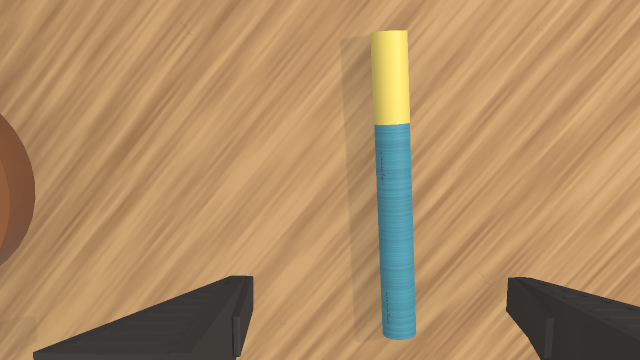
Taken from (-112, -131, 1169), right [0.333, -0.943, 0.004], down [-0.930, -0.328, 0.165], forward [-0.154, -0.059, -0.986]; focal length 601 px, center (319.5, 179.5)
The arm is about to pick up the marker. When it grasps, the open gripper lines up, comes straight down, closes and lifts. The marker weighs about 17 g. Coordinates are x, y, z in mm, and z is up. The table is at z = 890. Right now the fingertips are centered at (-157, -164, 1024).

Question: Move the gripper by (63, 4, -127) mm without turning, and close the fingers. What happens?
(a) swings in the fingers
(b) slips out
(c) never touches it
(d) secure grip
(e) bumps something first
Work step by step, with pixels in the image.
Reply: Open fingertips: (319, 63) and (463, 64)
Their height above the table: 6 mm
Way in: clear.
The fingers overlap it by 10 mm from their tips.
Width at the pads: 16 mm
Once gripped, the pads press on it head-on.
Weight: about 17 g
Center of mass: (394, 187), 56 mm horizontally from the middle of where it's gripped
The pads can hold that.
Answer: d

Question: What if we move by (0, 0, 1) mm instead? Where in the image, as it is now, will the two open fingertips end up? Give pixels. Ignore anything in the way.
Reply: (253, 294) and (507, 295)

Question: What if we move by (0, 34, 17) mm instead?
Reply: (99, 271) and (388, 272)

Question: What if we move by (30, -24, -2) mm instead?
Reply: (384, 211) and (639, 213)
